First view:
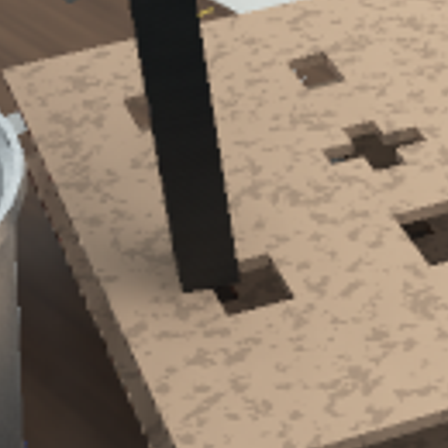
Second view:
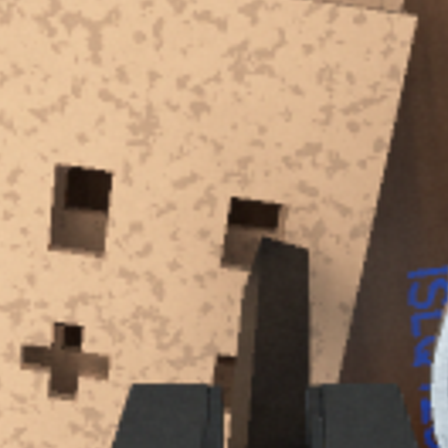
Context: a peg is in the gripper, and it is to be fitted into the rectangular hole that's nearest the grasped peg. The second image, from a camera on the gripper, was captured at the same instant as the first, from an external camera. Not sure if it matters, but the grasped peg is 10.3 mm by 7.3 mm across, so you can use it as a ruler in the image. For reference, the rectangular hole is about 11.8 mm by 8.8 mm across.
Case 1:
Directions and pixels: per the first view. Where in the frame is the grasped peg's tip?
(207, 270)
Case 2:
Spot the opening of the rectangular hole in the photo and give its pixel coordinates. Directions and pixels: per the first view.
(248, 284)
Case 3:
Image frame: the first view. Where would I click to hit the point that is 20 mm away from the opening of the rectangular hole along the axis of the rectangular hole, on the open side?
(224, 142)
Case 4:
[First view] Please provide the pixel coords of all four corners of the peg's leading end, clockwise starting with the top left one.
(173, 257), (230, 247), (241, 284), (182, 294)
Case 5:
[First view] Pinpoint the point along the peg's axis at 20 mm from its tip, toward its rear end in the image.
(182, 125)
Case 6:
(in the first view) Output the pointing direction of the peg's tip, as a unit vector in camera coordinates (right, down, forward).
[0.08, 0.83, 0.56]
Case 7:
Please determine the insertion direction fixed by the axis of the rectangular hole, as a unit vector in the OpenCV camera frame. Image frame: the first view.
[0.08, 0.79, 0.61]
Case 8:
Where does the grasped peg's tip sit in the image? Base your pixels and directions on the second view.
(275, 270)
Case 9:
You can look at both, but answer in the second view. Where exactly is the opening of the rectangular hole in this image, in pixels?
(254, 236)
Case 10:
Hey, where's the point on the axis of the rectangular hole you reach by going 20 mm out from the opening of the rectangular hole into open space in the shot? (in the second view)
(253, 299)
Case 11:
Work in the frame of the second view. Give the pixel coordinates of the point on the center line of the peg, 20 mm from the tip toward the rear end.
(271, 343)
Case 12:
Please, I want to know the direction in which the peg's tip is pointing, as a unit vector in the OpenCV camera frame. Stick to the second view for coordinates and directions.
[0.04, -0.48, 0.88]
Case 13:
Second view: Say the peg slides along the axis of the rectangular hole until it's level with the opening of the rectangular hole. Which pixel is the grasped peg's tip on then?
(275, 268)
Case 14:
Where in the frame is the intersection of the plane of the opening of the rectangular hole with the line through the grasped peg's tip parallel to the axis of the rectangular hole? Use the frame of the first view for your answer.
(207, 274)
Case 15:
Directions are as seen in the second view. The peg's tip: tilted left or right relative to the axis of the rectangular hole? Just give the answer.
right
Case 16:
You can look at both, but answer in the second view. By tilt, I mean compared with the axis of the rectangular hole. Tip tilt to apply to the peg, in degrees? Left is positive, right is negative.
+2°
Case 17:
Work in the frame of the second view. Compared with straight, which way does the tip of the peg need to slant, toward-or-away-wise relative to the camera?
Away from the camera
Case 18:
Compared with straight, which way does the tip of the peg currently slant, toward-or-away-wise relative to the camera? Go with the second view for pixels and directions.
Toward the camera
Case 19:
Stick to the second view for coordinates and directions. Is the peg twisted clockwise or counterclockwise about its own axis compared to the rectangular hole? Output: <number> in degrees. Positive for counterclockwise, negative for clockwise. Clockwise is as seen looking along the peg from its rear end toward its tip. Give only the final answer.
-8
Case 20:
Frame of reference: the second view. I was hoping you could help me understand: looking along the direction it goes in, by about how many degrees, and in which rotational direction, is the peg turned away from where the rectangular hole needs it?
8° clockwise
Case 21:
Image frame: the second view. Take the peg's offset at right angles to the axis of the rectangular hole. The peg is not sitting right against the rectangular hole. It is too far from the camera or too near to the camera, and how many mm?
Too far from the camera, by 5.3 mm.
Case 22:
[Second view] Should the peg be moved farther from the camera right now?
No
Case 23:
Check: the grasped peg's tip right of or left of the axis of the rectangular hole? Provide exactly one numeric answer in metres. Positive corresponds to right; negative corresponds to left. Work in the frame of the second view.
0.0032
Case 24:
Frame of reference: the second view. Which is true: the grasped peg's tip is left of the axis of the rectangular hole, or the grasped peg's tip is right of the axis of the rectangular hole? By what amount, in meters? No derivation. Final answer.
right, 0.0032 m
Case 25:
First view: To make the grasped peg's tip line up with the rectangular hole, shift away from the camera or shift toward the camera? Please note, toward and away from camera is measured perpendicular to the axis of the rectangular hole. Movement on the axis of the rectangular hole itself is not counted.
toward
